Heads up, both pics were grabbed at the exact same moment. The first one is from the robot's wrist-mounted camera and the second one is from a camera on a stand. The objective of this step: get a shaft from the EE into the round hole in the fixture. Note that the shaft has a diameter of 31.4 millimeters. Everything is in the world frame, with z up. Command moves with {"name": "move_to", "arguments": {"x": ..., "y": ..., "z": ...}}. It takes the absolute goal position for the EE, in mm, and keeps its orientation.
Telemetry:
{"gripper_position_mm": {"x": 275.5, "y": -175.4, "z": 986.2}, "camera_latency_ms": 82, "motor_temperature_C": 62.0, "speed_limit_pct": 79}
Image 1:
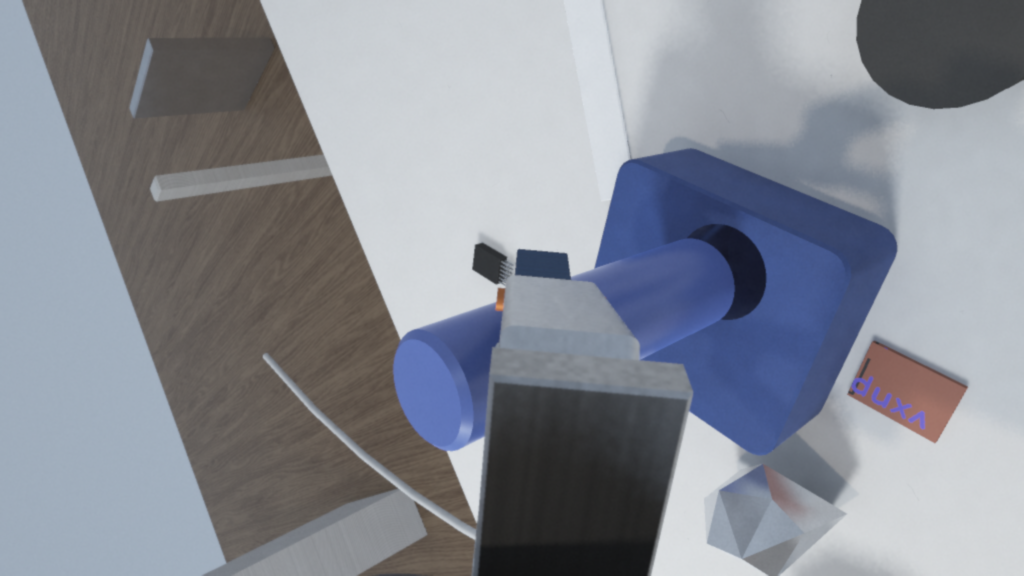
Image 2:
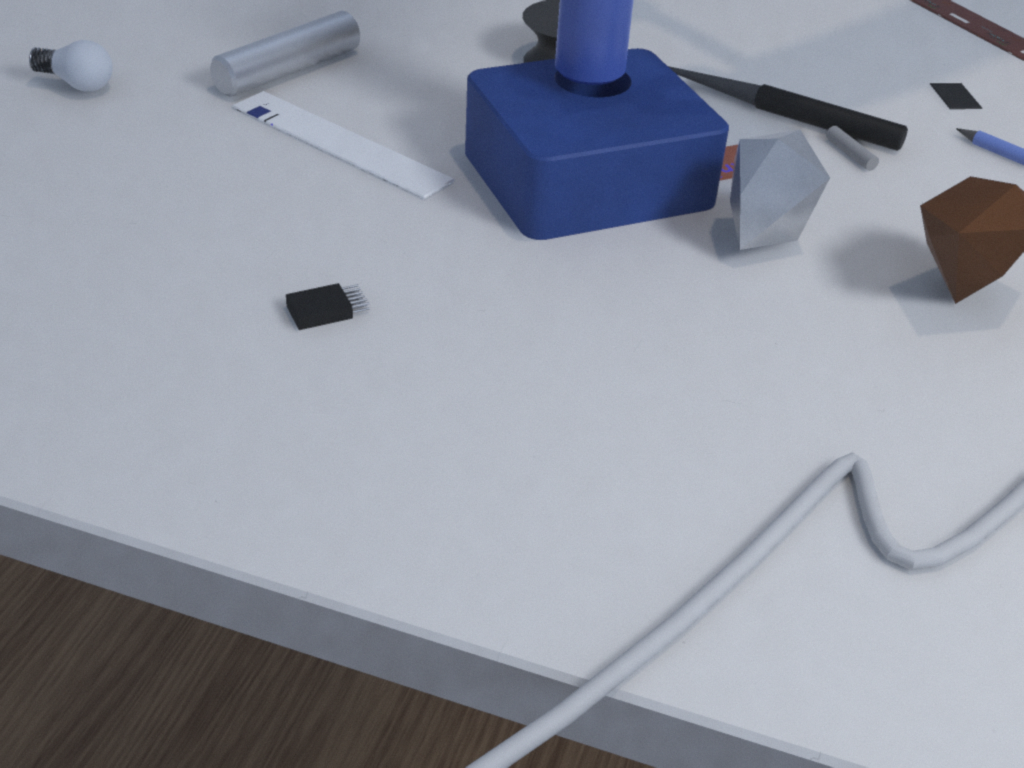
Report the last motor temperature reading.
62.0 C
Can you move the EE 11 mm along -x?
{"name": "move_to", "arguments": {"x": 264.5, "y": -175.4, "z": 986.2}}
